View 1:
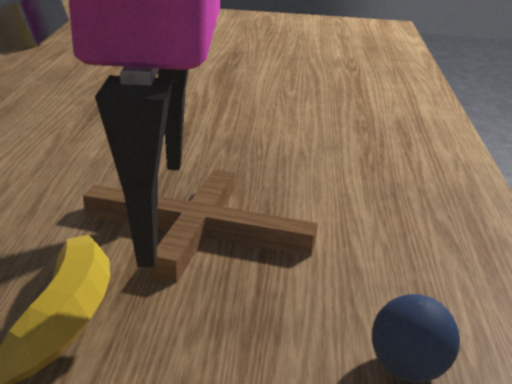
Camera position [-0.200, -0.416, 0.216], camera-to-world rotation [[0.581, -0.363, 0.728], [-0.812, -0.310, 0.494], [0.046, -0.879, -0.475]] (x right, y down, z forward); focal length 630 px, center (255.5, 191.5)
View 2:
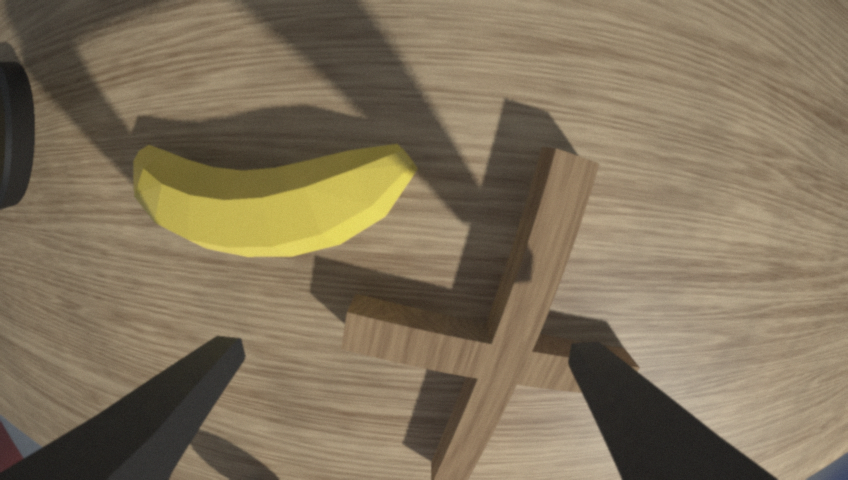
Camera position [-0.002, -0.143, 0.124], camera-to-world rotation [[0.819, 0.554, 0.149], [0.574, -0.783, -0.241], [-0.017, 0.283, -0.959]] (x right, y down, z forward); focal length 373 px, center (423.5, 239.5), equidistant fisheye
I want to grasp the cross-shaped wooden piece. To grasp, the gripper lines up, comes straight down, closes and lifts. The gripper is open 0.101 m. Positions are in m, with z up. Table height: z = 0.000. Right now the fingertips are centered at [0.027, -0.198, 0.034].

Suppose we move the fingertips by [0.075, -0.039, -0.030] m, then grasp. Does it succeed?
Yes

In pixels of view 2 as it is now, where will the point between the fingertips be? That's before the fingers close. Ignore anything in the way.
[494, 450]

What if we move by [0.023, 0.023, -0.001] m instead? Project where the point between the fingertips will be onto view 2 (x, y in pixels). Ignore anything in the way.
[513, 338]

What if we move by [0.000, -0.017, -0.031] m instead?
[382, 340]

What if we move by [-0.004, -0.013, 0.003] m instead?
[365, 383]

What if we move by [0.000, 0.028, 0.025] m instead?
[467, 334]

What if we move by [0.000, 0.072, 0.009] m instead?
[577, 150]
